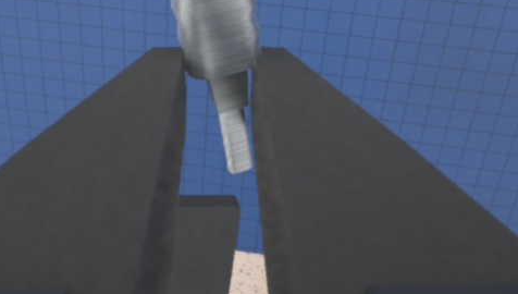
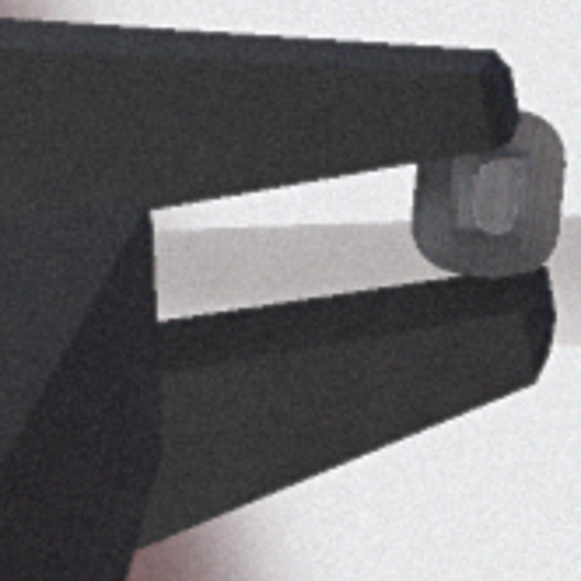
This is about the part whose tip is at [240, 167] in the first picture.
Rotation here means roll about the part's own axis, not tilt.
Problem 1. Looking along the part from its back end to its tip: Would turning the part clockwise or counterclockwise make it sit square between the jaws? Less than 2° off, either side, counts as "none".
Clockwise
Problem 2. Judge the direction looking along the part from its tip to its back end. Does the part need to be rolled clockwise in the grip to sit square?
No
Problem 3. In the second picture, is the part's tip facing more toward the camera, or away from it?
Toward
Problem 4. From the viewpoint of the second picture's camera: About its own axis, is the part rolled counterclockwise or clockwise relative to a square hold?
Clockwise
